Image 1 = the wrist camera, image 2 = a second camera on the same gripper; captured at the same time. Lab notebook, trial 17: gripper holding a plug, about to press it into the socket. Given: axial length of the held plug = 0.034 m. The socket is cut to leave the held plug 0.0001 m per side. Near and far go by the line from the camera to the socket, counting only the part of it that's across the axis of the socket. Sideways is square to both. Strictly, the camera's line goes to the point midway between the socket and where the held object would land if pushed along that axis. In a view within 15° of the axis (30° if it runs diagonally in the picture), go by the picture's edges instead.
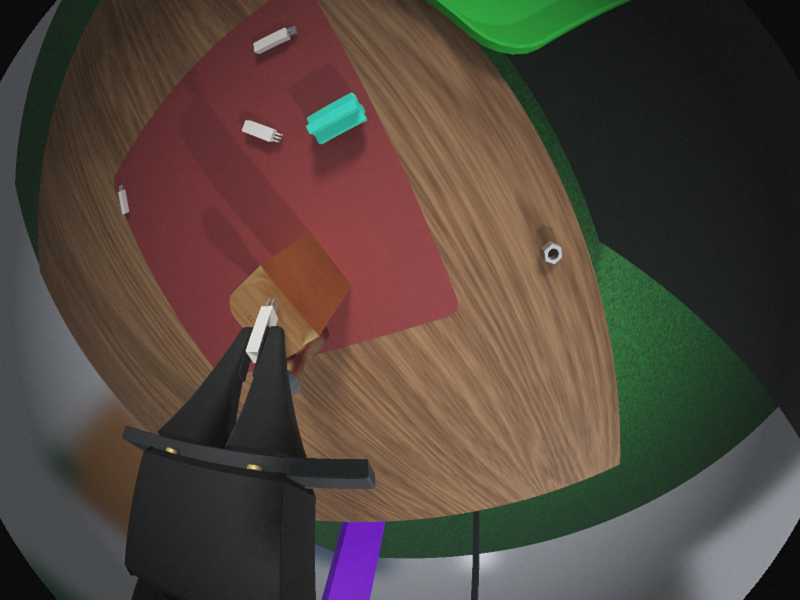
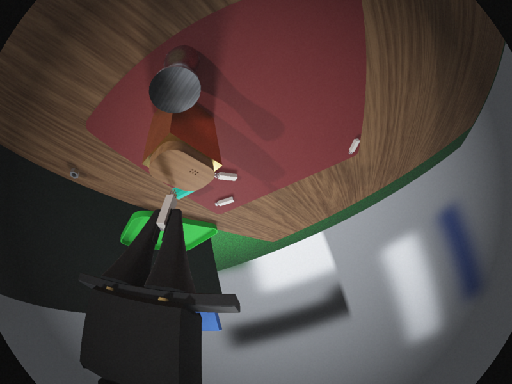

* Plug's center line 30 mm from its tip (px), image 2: [163, 222]
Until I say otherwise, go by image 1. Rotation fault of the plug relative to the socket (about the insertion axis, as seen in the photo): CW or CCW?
CW
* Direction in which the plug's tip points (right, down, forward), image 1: [-0.06, -0.69, 0.72]
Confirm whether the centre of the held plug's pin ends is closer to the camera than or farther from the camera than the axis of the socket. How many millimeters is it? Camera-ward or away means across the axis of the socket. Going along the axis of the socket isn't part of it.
Closer, 25.3 mm
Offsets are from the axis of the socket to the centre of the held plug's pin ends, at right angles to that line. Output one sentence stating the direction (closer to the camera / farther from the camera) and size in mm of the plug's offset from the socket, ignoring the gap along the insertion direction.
The plug is 25.3 mm closer to the camera.
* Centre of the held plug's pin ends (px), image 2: [174, 192]
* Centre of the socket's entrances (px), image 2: [194, 172]
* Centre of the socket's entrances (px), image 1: [251, 320]
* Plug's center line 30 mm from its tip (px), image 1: [257, 350]
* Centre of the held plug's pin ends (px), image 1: [273, 302]
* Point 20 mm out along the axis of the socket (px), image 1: [232, 340]
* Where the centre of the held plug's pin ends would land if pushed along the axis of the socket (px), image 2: [174, 188]
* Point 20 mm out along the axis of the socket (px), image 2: [196, 195]
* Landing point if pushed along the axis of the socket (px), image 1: [276, 299]
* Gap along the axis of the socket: 3.2 mm
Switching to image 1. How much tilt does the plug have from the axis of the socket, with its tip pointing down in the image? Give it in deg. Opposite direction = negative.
-19
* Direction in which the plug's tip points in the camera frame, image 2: [-0.06, -0.69, 0.72]
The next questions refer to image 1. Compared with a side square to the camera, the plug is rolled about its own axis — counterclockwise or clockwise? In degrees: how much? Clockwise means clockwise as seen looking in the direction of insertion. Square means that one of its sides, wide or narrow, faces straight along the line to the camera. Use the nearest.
Can't tell exactly from this view: probably between 22 deg counterclockwise and 57 deg counterclockwise. I'd look again from closer, or from another side.
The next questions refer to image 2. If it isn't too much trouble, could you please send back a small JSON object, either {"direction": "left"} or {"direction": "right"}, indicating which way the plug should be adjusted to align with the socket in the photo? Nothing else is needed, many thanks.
{"direction": "right"}
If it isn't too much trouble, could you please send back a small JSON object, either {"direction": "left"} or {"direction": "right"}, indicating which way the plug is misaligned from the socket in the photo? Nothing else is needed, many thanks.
{"direction": "left"}
